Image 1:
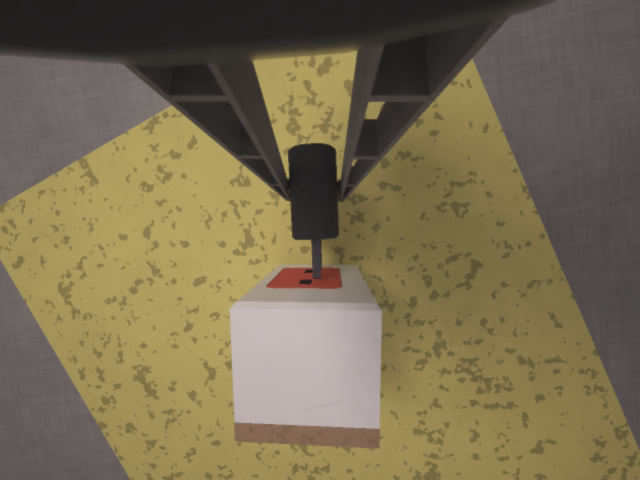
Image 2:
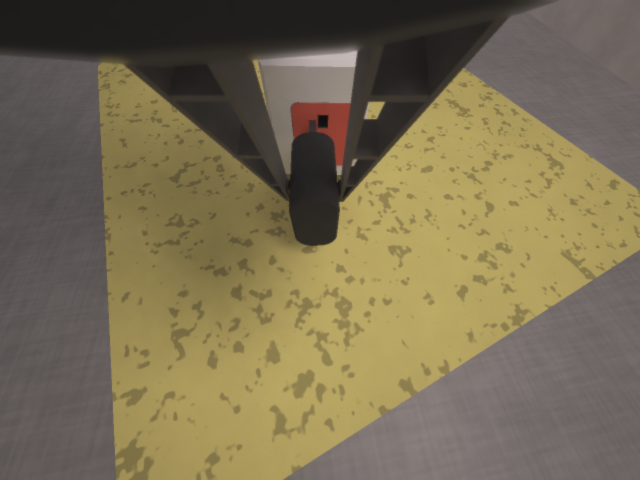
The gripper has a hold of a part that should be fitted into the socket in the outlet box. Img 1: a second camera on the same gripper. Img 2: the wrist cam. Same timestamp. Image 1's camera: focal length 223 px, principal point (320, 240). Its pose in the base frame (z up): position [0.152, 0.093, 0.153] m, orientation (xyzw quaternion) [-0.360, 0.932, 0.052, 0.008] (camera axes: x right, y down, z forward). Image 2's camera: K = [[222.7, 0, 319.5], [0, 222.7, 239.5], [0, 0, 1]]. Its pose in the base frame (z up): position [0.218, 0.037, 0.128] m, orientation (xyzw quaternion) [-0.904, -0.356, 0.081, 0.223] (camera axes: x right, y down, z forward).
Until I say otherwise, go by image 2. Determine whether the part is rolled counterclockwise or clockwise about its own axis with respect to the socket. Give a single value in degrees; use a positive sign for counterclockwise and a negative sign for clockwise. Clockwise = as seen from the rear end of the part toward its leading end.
2
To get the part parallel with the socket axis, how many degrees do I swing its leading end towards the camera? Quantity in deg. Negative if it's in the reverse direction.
-1
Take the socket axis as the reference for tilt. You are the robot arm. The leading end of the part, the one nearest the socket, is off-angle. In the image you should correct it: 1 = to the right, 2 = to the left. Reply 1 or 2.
1
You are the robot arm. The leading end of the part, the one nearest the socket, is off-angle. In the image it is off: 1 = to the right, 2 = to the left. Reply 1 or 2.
2
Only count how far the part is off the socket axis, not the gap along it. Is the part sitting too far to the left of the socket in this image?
Yes
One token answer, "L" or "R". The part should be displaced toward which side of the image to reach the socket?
R
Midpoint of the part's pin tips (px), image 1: (318, 272)
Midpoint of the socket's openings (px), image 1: (308, 276)
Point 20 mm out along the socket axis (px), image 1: (307, 238)
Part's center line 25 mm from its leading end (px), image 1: (316, 225)
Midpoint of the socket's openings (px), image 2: (322, 138)
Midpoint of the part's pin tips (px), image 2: (313, 141)
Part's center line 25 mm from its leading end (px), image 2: (314, 172)
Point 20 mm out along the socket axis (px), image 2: (322, 163)
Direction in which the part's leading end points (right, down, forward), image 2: [-0.03, -0.89, 0.45]
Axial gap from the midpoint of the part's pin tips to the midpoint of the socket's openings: 2 mm
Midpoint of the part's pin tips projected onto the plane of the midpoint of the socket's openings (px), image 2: (313, 139)
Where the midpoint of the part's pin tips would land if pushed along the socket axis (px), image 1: (318, 276)
